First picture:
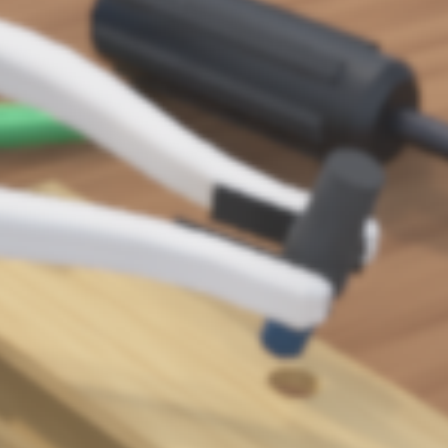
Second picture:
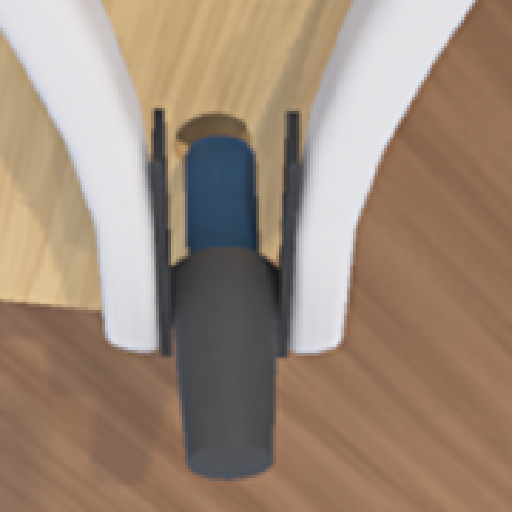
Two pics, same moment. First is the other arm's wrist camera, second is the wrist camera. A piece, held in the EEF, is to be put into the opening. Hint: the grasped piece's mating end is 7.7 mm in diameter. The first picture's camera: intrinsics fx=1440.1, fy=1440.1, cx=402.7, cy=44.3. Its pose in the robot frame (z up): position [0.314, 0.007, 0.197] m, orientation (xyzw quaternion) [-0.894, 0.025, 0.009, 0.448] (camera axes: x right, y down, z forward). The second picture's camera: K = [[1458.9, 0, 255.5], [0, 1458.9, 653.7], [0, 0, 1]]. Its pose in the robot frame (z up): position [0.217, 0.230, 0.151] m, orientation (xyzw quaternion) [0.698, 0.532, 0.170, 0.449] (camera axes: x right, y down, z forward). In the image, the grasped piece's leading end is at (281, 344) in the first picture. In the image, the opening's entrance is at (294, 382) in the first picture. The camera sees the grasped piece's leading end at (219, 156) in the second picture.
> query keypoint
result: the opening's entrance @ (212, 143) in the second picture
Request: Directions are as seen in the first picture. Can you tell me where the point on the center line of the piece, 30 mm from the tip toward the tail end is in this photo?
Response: (345, 194)
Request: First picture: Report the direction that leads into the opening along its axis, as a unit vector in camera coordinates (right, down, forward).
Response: [-0.19, 0.92, 0.33]
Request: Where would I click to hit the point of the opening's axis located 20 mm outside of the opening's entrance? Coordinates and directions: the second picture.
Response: (232, 283)
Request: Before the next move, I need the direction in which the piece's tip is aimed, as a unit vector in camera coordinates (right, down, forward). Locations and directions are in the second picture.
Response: [-0.04, -0.96, 0.26]
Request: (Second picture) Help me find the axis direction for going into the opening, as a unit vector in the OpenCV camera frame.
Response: [-0.11, -0.88, 0.46]
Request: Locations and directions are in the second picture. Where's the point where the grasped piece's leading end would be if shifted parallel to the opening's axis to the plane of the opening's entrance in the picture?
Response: (214, 118)
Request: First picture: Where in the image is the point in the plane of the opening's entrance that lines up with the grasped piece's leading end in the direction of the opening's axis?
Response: (275, 374)
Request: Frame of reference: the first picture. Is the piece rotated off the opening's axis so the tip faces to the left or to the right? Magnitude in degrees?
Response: Left, 10°
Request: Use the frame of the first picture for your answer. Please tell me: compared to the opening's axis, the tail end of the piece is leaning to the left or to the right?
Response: Right
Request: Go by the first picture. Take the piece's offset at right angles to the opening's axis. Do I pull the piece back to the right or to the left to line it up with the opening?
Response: right
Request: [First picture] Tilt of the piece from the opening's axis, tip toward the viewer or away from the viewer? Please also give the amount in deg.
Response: Away, 8°
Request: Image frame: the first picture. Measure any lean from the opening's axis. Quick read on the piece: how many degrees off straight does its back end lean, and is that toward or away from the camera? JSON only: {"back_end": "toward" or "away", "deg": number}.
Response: {"back_end": "toward", "deg": 8}
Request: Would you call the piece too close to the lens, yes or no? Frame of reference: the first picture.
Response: No
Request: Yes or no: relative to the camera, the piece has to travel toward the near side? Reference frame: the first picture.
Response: Yes
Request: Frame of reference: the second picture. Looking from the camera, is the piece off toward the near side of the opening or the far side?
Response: Near side
